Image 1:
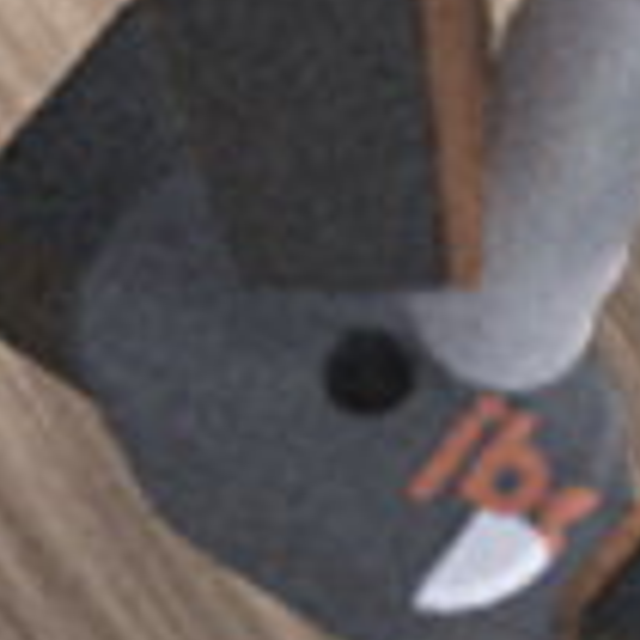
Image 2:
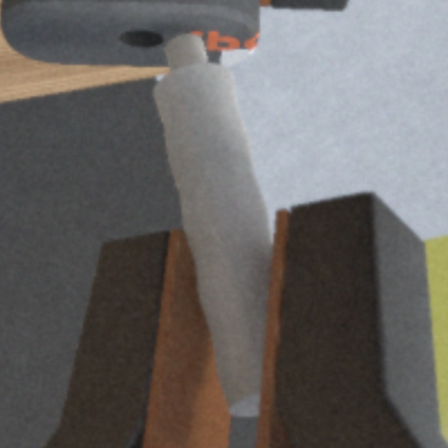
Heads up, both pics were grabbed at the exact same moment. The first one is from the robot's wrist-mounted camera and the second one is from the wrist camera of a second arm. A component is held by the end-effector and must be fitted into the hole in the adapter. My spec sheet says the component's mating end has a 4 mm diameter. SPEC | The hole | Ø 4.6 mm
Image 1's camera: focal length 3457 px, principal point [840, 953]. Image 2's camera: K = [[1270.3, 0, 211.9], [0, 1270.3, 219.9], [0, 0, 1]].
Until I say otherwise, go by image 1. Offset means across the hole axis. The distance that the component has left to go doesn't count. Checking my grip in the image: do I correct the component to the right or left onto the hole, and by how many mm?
Left, 5 mm

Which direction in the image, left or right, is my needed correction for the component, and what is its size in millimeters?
Left, 5 mm

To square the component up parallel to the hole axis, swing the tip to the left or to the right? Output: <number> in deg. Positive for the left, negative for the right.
-15

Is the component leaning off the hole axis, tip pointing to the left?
yes
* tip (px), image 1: [483, 349]
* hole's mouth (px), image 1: [368, 371]
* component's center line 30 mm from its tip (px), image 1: [616, 33]
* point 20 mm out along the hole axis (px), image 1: [303, 173]
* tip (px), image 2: [183, 44]
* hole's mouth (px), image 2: [141, 39]
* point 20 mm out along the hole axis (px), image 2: [135, 221]
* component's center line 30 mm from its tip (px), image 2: [248, 313]
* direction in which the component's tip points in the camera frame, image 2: [-0.21, -0.89, 0.40]
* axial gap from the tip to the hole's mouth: 2 mm
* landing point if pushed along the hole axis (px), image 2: [184, 26]
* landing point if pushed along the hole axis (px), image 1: [487, 366]
